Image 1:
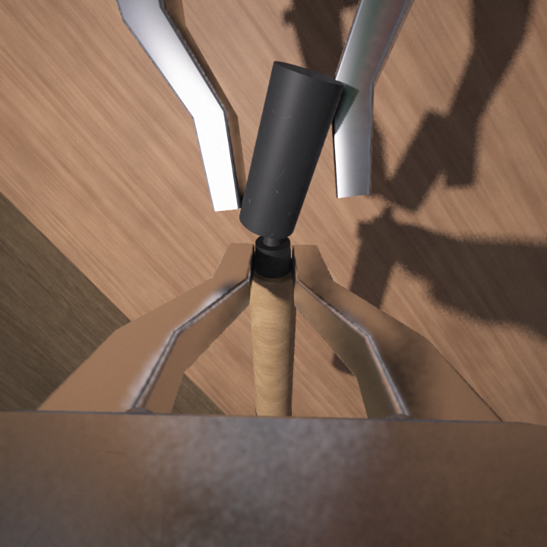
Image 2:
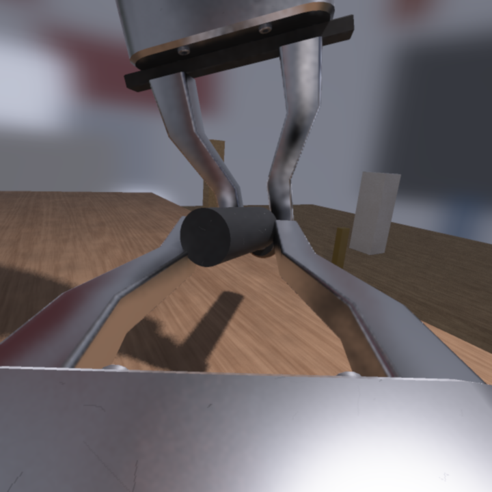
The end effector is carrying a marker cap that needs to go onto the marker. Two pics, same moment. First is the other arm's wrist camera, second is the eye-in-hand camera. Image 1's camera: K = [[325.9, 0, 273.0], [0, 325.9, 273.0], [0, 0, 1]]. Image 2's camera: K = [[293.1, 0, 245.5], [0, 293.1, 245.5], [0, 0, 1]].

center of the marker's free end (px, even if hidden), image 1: (272, 222)
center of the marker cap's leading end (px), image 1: (266, 223)
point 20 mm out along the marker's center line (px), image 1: (272, 167)
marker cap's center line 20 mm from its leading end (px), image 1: (282, 166)
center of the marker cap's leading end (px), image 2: (258, 227)
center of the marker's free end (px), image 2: (257, 245)
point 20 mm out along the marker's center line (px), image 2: (251, 251)
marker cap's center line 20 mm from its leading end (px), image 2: (239, 231)
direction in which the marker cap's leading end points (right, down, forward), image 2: [0.42, -0.13, 0.90]
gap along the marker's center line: 0.0039 m
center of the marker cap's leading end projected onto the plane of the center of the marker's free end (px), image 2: (259, 227)
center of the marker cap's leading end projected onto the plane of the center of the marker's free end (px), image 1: (266, 233)
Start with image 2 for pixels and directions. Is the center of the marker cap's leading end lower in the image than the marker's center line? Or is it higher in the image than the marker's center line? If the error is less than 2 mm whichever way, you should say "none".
higher
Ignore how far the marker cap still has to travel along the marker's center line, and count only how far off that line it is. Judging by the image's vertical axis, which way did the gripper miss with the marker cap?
Up
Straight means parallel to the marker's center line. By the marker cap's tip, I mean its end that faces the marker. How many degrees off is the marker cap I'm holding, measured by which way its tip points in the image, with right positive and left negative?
15°
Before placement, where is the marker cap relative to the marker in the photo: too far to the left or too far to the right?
It's too far to the right.
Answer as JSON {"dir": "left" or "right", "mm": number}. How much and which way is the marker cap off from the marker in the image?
{"dir": "right", "mm": 0.7}
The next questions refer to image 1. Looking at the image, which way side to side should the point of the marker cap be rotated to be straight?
Right
